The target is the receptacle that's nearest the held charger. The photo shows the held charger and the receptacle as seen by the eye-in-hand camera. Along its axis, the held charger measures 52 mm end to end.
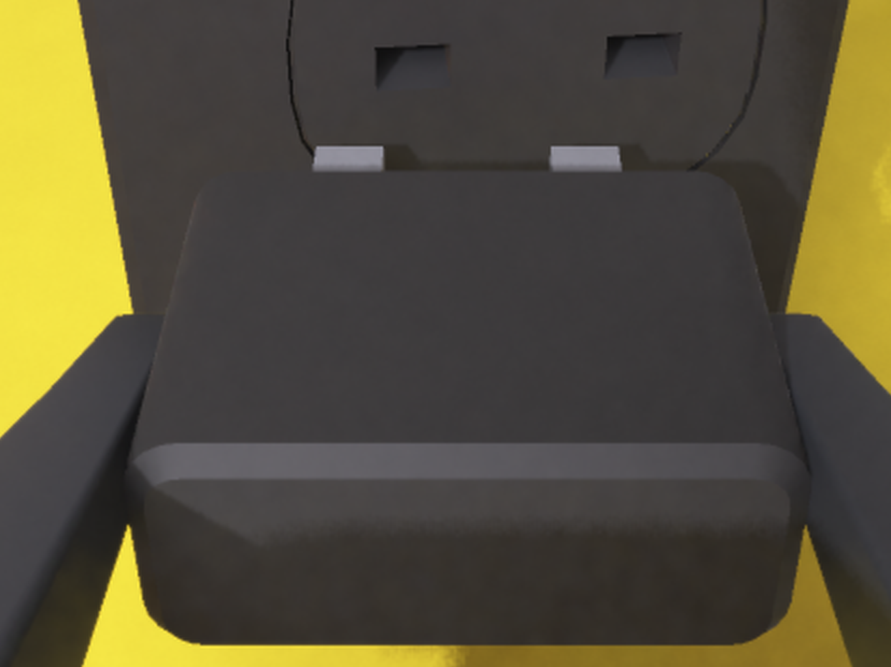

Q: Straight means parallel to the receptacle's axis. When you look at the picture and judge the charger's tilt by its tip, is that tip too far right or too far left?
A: The tip is too far right.
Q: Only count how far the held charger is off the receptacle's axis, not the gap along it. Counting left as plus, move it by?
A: -7.7 mm
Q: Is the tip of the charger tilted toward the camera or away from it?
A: away
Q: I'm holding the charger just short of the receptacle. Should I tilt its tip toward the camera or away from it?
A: Toward the camera.
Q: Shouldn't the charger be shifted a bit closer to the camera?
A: Yes
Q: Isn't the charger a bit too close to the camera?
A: No
